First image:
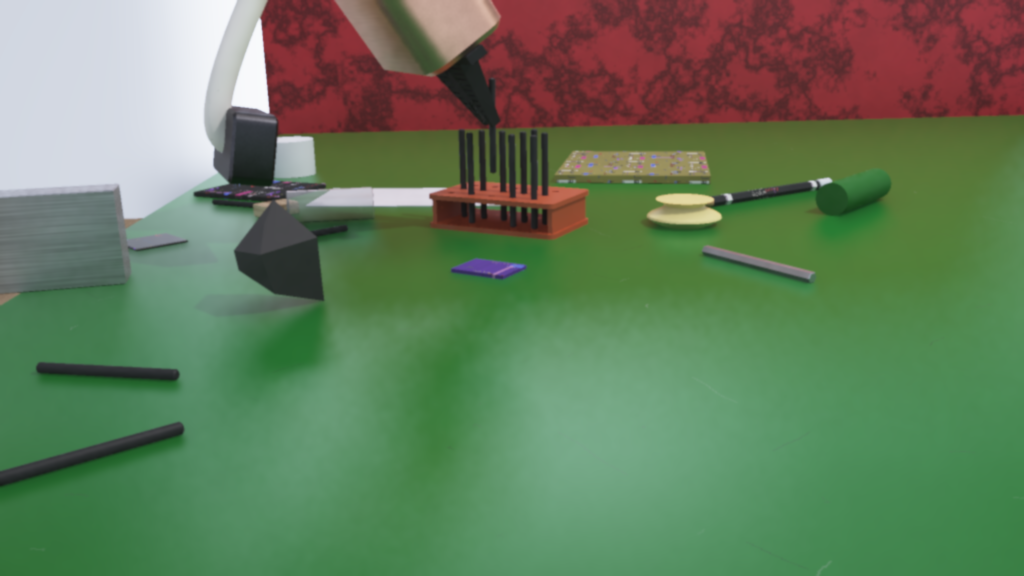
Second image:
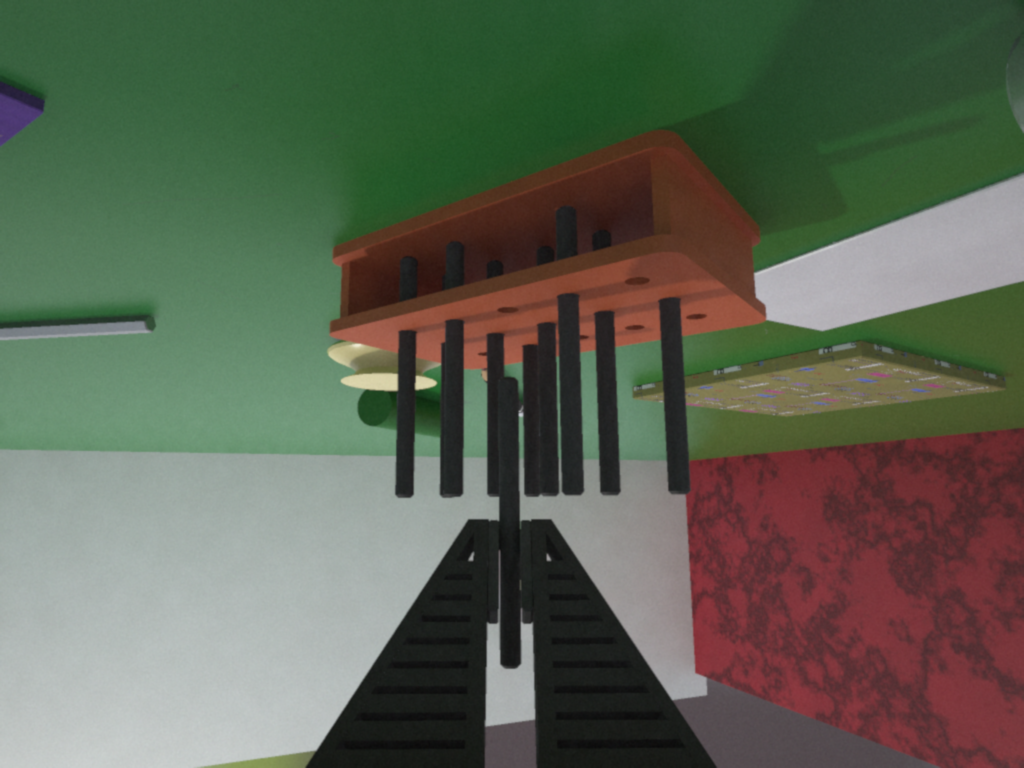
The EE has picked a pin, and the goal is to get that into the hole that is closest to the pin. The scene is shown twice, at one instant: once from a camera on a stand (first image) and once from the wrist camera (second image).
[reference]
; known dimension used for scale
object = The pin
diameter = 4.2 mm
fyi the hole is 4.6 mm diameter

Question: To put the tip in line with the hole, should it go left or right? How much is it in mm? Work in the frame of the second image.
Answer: 0.0 mm
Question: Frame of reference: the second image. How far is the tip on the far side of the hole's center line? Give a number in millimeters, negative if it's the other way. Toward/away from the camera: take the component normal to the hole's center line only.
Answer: 1.3
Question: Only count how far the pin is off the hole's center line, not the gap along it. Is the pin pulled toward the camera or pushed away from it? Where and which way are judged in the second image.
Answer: pushed
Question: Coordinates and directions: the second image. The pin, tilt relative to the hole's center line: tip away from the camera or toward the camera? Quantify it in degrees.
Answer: toward, 1 degree
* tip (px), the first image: (493, 172)
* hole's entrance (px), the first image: (491, 195)
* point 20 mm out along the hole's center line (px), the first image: (491, 164)
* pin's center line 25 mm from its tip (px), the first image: (492, 132)
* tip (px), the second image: (508, 377)
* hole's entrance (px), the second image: (507, 310)
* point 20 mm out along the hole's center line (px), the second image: (508, 403)
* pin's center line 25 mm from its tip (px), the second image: (509, 498)
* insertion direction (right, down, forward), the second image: [-0.01, -0.98, 0.17]
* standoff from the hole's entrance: 14.3 mm
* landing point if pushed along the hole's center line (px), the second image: (507, 311)
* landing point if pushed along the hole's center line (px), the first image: (493, 195)
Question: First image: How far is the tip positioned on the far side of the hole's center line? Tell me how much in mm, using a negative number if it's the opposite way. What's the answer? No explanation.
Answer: 0.5
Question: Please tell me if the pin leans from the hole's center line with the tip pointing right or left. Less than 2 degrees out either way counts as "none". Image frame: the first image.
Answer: none
